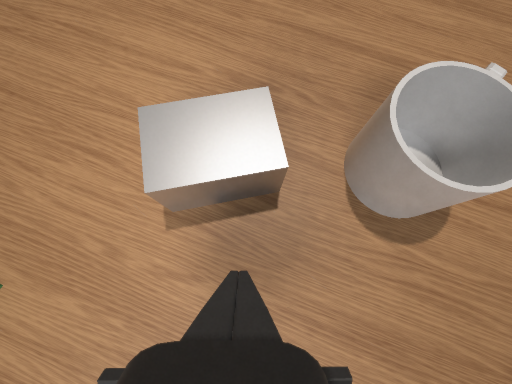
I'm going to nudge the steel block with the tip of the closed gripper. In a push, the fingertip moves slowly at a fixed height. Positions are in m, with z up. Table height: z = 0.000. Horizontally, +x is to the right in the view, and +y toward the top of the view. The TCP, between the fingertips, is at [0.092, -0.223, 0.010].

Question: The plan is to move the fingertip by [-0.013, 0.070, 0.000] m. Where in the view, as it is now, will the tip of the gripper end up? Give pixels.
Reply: [224, 183]

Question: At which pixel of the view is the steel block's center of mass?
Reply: [216, 154]

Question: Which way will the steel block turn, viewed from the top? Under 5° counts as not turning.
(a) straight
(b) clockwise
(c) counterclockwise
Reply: a

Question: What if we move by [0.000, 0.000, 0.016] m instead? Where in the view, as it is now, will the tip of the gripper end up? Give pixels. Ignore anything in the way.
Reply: [237, 276]
